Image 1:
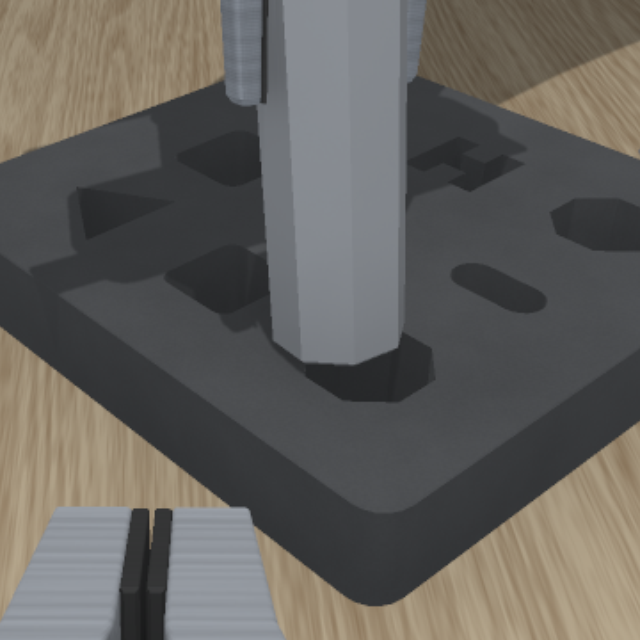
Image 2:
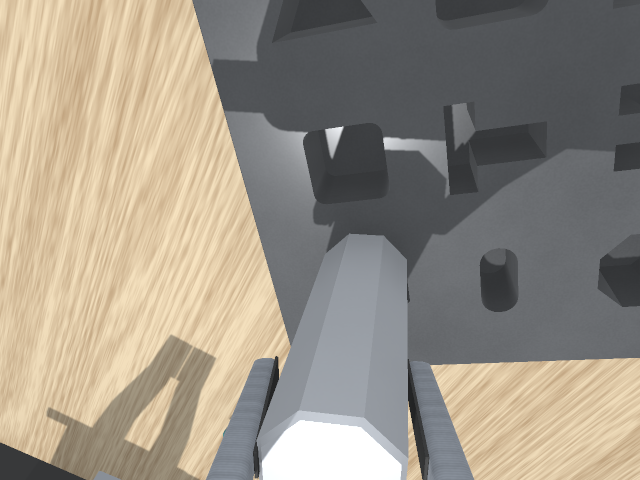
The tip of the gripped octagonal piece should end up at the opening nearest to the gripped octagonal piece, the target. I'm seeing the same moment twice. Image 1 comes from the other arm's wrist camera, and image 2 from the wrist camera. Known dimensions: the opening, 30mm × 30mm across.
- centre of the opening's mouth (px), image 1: (369, 362)
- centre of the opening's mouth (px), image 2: (368, 290)
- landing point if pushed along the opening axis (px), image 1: (338, 342)
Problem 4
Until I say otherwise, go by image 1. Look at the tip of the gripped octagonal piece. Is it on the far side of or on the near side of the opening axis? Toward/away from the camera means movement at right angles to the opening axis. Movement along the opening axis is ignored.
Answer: far side
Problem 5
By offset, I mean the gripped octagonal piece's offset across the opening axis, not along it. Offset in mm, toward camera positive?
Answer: -7 mm
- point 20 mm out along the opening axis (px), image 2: (364, 323)
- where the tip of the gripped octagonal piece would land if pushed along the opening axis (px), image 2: (365, 267)
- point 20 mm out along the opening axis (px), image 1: (374, 290)
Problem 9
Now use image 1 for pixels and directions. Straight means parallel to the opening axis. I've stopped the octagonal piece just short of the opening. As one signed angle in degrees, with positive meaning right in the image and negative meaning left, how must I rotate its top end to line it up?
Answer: 4.1°
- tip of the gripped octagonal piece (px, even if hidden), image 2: (365, 270)
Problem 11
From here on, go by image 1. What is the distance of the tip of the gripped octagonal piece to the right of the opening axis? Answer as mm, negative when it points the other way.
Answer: -7
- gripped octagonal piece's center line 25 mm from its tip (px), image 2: (359, 304)
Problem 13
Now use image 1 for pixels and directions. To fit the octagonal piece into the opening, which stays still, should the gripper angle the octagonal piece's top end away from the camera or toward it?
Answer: Angle the top end 5.2 degrees toward the camera.
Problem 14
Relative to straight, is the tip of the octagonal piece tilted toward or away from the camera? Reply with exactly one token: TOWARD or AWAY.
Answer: TOWARD
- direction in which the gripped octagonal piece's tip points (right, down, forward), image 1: [0.08, 0.81, 0.57]
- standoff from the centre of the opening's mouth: 2 mm
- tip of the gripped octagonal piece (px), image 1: (339, 335)
